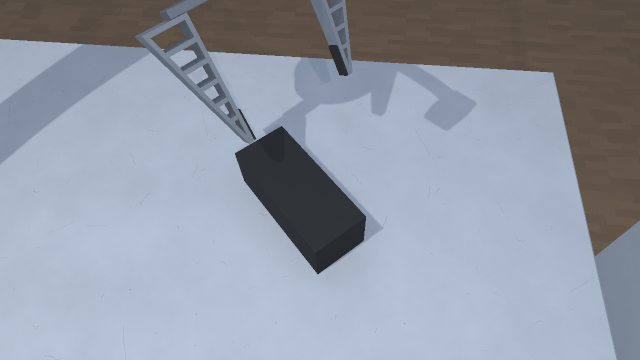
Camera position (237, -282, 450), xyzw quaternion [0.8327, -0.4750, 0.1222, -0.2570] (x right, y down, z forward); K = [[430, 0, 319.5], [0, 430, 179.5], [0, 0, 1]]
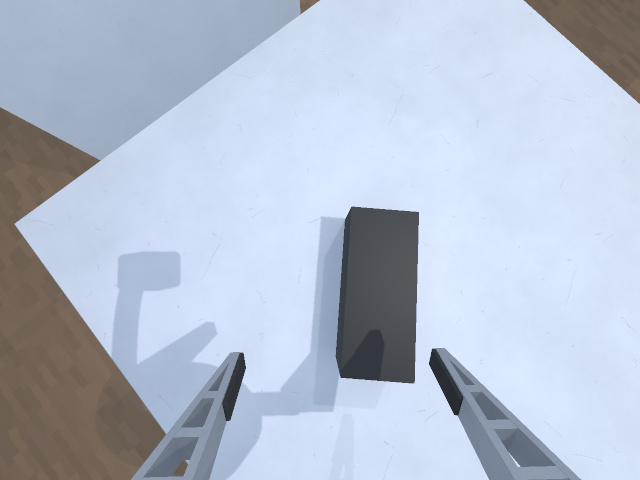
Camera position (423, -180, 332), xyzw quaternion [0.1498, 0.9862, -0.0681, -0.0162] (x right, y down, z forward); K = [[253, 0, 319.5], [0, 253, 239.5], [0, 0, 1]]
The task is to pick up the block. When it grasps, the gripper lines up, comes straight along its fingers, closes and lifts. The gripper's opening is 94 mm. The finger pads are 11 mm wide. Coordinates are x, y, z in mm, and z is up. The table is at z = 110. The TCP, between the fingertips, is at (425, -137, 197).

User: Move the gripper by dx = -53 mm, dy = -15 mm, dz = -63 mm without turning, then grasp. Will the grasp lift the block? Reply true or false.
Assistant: true

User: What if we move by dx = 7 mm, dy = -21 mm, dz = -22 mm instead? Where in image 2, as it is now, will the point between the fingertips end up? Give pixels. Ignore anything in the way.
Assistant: (313, 314)

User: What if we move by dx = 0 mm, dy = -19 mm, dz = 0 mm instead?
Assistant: (326, 320)

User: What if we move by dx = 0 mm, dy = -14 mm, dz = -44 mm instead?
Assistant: (326, 317)

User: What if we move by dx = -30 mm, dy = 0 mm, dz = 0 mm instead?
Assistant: (392, 339)

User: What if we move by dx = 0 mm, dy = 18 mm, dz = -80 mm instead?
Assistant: (336, 347)

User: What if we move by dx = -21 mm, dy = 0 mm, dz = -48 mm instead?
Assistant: (361, 326)

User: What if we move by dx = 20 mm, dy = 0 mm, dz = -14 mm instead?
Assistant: (301, 361)
